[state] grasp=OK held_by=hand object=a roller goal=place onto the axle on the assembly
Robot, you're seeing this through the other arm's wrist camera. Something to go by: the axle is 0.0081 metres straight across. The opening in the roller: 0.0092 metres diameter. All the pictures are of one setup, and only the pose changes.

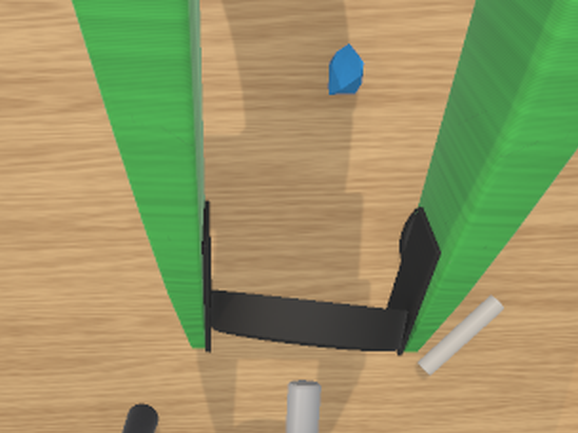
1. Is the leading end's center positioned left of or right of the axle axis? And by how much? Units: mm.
left, 0.9 mm

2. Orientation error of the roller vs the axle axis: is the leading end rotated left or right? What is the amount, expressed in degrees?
left, 4.5 degrees
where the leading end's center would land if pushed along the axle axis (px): [301, 379]

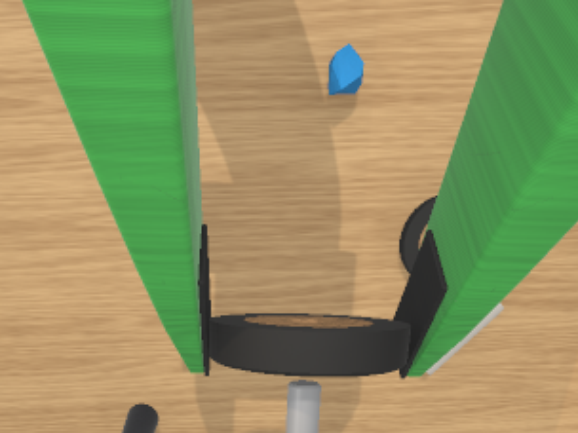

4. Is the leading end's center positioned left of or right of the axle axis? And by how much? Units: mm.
0.0 mm

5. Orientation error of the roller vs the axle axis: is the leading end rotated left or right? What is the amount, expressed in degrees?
0.0 degrees
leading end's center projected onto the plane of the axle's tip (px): [304, 383]

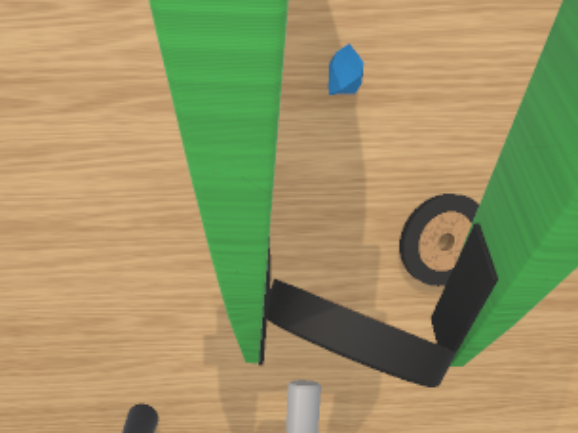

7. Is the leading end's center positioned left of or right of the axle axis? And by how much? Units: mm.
right, 10.1 mm

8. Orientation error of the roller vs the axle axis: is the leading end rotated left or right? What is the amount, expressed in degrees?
left, 19.5 degrees
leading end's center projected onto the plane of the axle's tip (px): [345, 380]

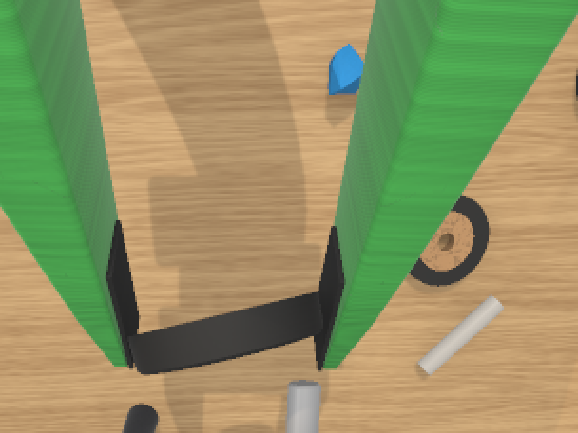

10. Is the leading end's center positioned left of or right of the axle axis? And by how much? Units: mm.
left, 18.4 mm

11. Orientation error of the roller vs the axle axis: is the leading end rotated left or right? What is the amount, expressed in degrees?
right, 14.3 degrees
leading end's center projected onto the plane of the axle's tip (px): [230, 378]

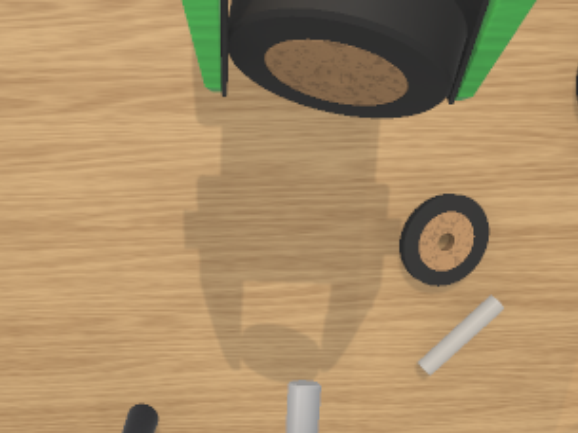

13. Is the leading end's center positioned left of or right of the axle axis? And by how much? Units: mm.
right, 2.6 mm

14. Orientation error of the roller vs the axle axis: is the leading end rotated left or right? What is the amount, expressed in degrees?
left, 10.7 degrees
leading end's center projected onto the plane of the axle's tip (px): [315, 382]

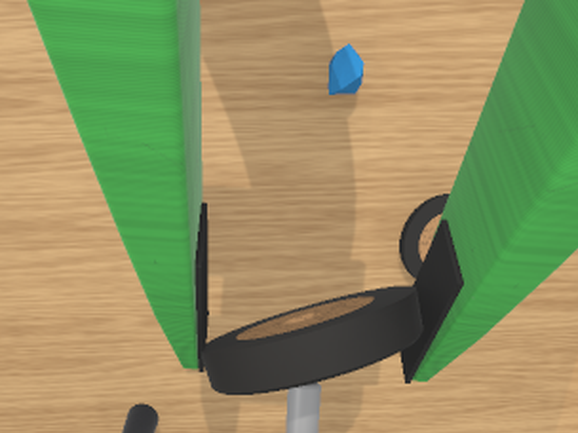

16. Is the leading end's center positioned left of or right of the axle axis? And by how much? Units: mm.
right, 1.7 mm

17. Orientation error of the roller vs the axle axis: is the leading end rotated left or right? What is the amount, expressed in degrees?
right, 17.4 degrees
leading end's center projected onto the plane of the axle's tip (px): [311, 392]

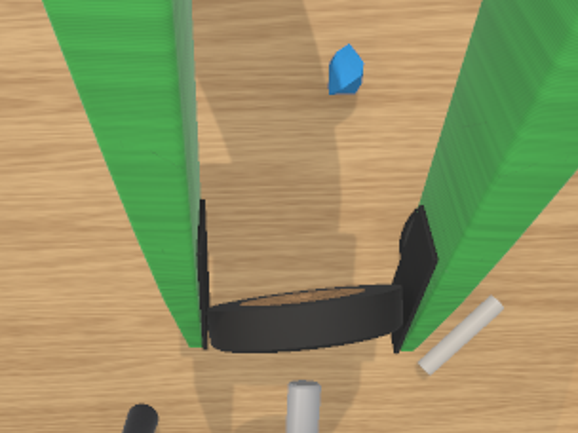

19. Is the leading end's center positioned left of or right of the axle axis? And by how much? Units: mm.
left, 0.7 mm

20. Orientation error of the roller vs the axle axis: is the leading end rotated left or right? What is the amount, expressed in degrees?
right, 7.9 degrees
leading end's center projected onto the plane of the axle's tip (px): [302, 379]
